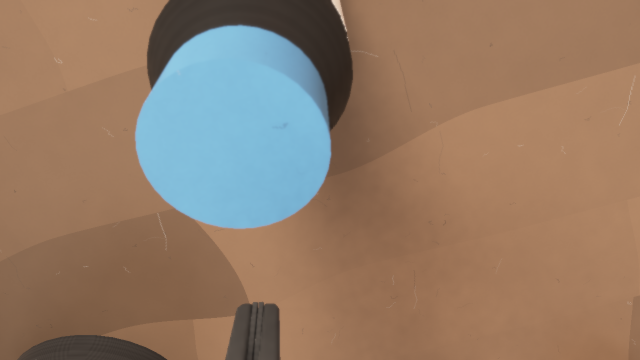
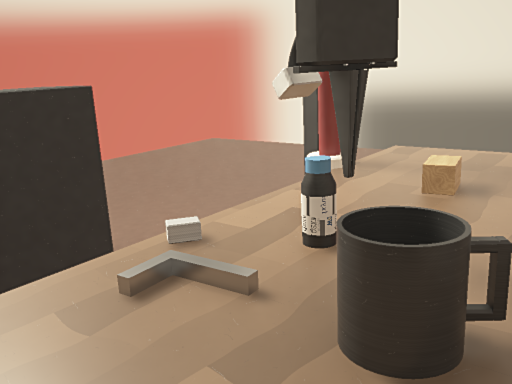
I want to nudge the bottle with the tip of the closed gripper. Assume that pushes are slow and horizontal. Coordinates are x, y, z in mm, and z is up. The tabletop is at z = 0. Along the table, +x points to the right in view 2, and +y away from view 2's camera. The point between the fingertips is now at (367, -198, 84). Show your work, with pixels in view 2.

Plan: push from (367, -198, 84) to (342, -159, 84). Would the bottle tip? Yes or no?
Center of mass: (318, 205)
Path: (348, 177) to (318, 170)
The push is 84 mm up, and the edge of the base is 19 mm past the center of mass.
Tipping takes table friction over about 0.2, and most tables have more.
Answer: Yes
